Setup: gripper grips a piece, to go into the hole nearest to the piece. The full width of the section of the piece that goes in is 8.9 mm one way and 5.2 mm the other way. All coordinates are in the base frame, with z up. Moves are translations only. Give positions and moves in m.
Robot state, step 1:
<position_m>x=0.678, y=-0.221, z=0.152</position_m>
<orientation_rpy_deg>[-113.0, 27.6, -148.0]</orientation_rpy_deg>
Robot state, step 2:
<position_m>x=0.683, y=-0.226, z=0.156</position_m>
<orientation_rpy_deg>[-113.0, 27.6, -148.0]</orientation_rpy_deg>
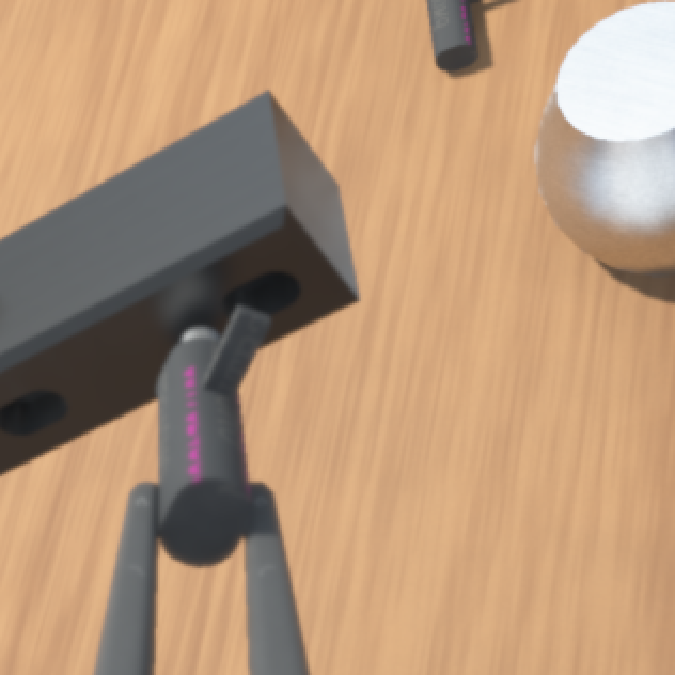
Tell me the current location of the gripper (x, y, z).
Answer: x=0.683, y=-0.226, z=0.156
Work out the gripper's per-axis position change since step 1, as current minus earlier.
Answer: x=0.005, y=-0.005, z=0.004
